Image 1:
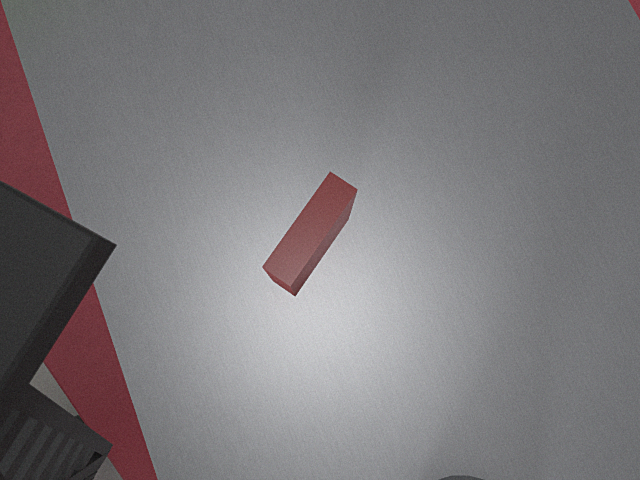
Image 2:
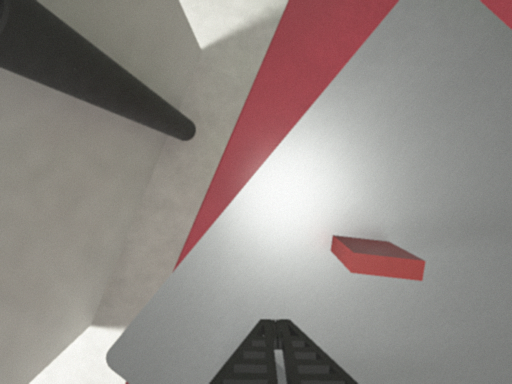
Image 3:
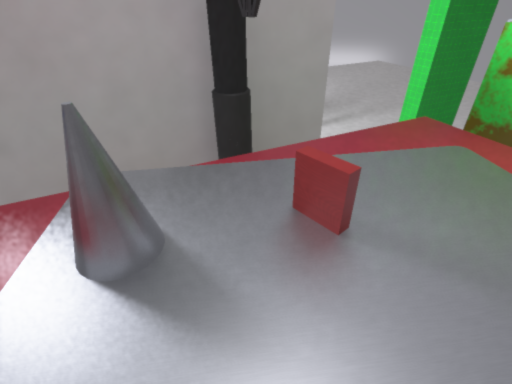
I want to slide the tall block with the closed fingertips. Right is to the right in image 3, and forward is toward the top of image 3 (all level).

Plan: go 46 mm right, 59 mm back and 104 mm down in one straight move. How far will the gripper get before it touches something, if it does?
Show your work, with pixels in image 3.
Path of the gripper's tip: (249, 17) to (299, 145)
Height above the table: 179 mm to 75 mm
Nothing is in the way.
Answer: All the way
